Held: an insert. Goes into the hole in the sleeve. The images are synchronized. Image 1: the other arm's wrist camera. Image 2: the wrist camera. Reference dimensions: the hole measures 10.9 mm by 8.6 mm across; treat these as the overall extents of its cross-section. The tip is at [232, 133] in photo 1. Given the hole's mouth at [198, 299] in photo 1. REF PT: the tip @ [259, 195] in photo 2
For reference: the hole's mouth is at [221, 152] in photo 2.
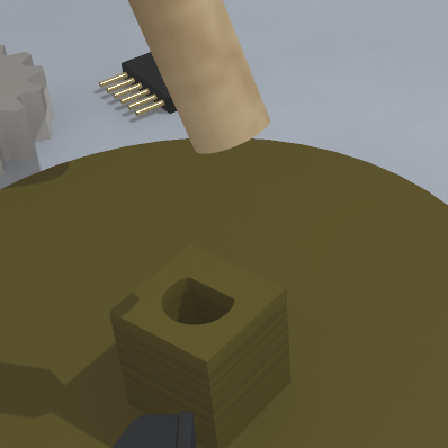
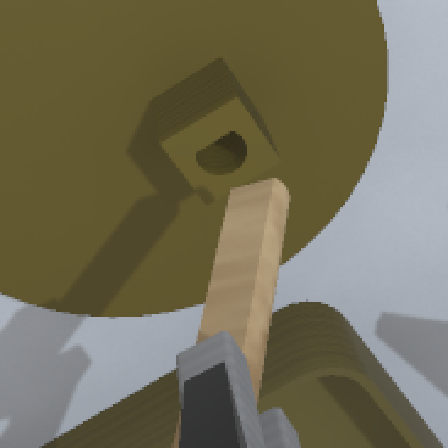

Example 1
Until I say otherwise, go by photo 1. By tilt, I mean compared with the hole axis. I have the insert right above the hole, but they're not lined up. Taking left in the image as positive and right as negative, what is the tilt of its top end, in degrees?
16.9°
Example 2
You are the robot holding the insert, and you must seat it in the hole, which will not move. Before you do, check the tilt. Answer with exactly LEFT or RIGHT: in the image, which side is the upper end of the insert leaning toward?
LEFT
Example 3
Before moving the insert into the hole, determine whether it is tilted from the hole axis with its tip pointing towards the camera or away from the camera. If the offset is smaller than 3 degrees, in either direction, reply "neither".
Towards
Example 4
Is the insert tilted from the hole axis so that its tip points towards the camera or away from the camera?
Towards
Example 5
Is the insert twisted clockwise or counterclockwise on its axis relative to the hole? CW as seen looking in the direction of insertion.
Clockwise
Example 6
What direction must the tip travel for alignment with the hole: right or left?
Left
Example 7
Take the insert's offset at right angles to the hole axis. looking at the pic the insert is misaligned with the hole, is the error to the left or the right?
to the right
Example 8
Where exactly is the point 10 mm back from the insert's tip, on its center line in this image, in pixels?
[202, 61]
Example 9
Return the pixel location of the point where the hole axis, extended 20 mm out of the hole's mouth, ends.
[183, 188]
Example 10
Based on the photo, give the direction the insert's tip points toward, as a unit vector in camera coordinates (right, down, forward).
[0.36, 0.81, 0.47]
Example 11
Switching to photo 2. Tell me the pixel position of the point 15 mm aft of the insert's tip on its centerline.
[248, 257]
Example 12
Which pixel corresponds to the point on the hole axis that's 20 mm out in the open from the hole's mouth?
[238, 204]
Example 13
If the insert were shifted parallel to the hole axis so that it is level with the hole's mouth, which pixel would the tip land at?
[232, 123]
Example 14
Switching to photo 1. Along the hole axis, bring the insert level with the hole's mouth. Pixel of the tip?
[246, 296]
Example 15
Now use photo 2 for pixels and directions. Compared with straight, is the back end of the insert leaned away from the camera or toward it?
Away from the camera
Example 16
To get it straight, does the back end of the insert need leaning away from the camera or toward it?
Toward the camera
